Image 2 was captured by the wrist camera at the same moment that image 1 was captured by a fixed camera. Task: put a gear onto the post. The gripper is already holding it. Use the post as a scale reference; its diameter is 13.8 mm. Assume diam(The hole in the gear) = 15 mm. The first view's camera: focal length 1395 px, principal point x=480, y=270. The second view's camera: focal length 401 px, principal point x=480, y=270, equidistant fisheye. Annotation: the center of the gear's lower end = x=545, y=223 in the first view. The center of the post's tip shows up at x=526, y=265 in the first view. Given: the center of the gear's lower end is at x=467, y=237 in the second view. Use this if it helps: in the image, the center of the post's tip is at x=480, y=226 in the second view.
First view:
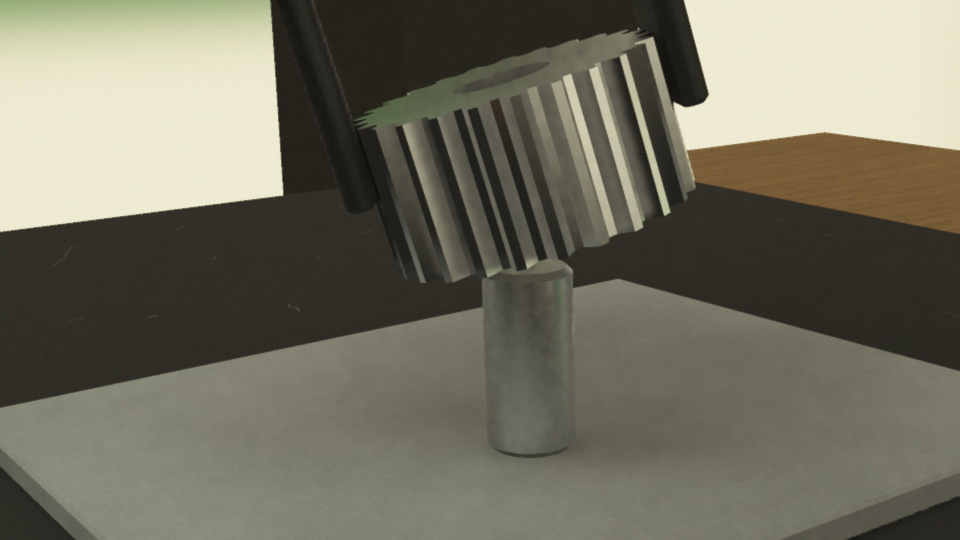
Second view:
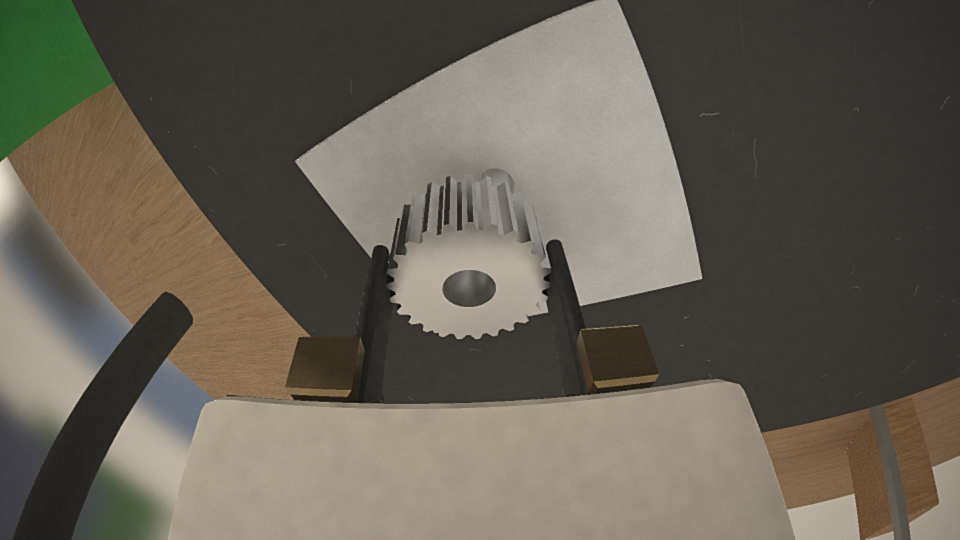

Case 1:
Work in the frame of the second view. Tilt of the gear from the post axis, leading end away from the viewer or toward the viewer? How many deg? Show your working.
Leading end at x=467, y=237
20 mm back along its center line: x=468, y=281
If it were straight, that would be at x=450, y=280
The difference has a component of 3.7 px toward the viewer
At about 2.39 px/mm, that's 3.7 / 2.39 = 1.5 mm
Its rear end leans asin(1.5 / 20) = 4° that way, so its leading end points away from the viewer
=> 4° away

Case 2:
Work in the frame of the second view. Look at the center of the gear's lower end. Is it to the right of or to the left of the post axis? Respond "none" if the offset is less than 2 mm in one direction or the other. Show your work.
Leading end at x=467, y=237, post at x=480, y=226
Gap along the axis ≈ 6.3 mm
Pushed straight on, it lands at x=472, y=225
Its miss has a component of 8.4 px to the left
Scale that way ≈ 3.03 px/mm
Offset = 8.4 / 3.03 = 2.8 mm
=> left

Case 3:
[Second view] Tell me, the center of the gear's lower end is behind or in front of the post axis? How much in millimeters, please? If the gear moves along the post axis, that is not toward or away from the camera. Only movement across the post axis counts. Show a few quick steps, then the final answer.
The second view: leading end at x=467, y=237, post at x=480, y=226
The first view: leading end at x=545, y=223, post at x=526, y=265
Let g be the gap along the axis, d the offset away from the second view's camera, and s the offset to the right in the second view
s ≈ -2.8 mm
In the second view it looks 4.7 mm out along the axis: 0.63 g + 0.78 d + 0.01 s = 4.7
In the first view it looks 6.2 mm out along the axis: 0.97 g + 0.22 d + 0.04 s = 6.2
Solving: g = 6.3 mm, d = 1.0 mm
=> 1.0 mm behind

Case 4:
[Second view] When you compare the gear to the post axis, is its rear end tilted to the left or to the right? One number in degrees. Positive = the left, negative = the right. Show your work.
Leading end at x=467, y=237
20 mm back along its center line: x=468, y=281
If it were straight, that would be at x=450, y=280
The difference has a component of 17.8 px to the right
At about 3.54 px/mm, that's 17.8 / 3.54 = 5.0 mm
Its rear end leans asin(5.0 / 20) = 14° that way, so its leading end points to the left
=> -14
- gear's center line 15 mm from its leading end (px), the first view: x=516, y=129
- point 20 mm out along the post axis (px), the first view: x=523, y=133
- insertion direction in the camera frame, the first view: [0.03, 0.97, 0.23]
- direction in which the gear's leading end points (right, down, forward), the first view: [0.29, 0.92, 0.24]
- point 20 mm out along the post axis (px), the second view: x=465, y=267
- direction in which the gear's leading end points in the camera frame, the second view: [-0.04, -0.69, 0.72]
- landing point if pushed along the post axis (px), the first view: x=546, y=264

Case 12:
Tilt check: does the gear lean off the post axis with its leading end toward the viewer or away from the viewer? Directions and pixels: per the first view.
away

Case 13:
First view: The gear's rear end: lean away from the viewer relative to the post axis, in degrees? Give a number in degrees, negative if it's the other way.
-2
